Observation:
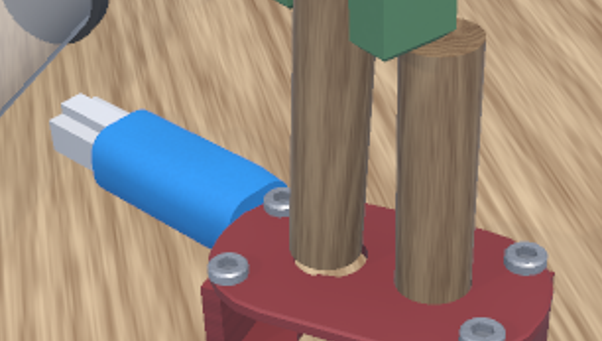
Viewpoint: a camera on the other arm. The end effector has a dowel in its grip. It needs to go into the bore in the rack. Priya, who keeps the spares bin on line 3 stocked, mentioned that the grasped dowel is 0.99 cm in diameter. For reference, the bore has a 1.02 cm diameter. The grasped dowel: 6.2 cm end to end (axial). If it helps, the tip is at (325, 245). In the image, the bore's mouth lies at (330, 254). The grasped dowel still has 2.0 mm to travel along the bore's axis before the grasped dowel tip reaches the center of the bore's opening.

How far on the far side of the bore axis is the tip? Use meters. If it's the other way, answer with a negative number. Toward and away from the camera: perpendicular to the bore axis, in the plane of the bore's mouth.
-0.0006

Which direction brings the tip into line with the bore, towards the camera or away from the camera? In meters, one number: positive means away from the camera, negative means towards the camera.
0.0006

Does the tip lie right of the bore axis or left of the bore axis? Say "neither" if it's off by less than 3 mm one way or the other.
neither

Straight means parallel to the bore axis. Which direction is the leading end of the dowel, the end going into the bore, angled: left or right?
left

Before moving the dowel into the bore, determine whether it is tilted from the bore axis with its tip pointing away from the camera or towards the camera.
away

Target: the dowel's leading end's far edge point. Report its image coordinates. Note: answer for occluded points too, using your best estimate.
(324, 221)

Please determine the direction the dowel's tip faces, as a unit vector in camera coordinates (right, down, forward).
[0.06, 0.72, 0.69]
